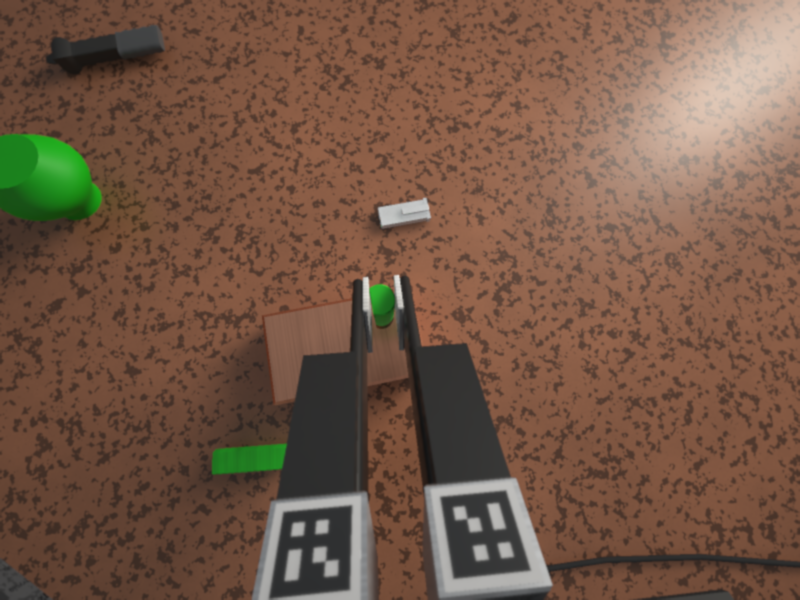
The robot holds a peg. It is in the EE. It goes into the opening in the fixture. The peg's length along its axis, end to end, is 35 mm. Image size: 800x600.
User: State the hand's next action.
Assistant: It's lined up and straight, so slide it straight in.
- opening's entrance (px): [381, 316]
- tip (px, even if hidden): [381, 313]
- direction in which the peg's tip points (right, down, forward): [-0.04, 0.18, 0.98]
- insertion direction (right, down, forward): [-0.03, 0.19, 0.98]
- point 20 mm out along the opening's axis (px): [380, 310]
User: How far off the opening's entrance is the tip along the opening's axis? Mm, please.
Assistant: Hard to tell from nearly end-on: about 0 to 19 mm. A side view would help.
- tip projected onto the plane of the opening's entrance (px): [381, 316]
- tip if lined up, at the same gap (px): [381, 313]
